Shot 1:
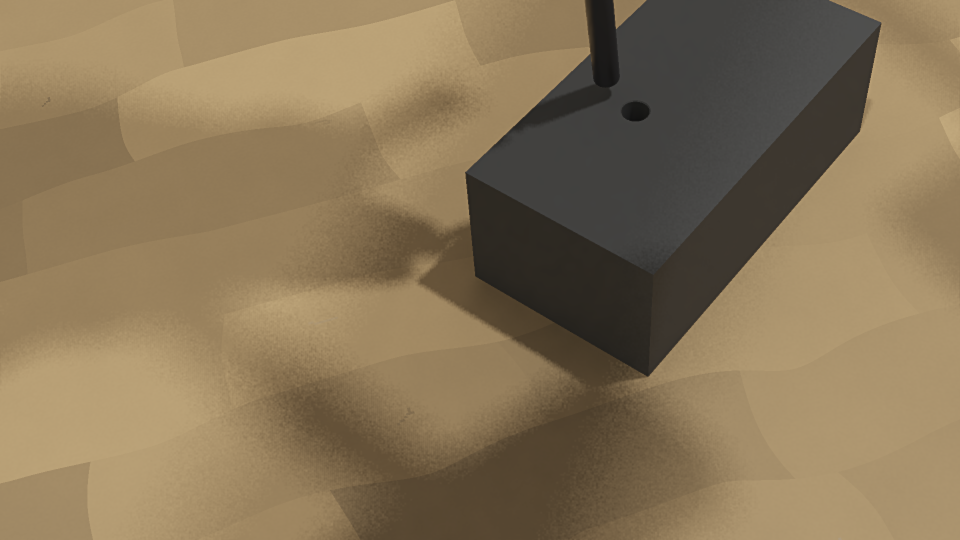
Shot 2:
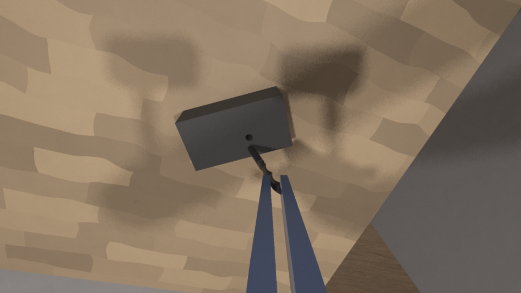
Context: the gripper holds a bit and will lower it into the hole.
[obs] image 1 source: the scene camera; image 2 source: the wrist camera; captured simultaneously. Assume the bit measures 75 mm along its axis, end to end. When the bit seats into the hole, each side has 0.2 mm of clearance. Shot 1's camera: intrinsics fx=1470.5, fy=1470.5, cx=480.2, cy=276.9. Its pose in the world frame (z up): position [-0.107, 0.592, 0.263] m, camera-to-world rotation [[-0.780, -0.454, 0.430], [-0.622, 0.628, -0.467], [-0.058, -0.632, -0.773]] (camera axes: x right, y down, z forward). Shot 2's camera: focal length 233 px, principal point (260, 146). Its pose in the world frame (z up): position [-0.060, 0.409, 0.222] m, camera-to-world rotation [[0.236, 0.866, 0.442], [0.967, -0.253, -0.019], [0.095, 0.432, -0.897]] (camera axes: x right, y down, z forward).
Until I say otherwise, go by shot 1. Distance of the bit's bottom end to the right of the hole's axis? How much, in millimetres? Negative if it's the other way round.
-6
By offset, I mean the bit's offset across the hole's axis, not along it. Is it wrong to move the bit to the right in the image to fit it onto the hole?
No
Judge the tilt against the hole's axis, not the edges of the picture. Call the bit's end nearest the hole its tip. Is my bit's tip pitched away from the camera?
Yes.
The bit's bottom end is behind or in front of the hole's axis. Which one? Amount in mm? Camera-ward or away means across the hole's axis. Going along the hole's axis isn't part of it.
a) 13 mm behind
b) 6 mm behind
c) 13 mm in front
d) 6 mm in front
b
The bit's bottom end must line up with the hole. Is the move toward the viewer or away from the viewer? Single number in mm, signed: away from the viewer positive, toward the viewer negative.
-6
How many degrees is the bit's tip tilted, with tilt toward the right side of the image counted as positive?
4°
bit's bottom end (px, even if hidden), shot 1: (606, 78)
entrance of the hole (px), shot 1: (635, 110)
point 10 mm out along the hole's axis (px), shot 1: (636, 77)
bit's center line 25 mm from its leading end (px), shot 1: (599, 6)
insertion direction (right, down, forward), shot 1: [0.06, 0.63, 0.77]
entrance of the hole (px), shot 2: (249, 137)
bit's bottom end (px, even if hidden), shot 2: (250, 148)
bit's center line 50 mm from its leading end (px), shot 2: (267, 172)
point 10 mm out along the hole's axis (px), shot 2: (249, 142)
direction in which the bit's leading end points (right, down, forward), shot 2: [-0.27, -0.33, 0.91]
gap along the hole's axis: 4 mm
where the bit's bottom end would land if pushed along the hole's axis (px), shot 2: (250, 146)
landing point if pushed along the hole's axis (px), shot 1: (606, 91)
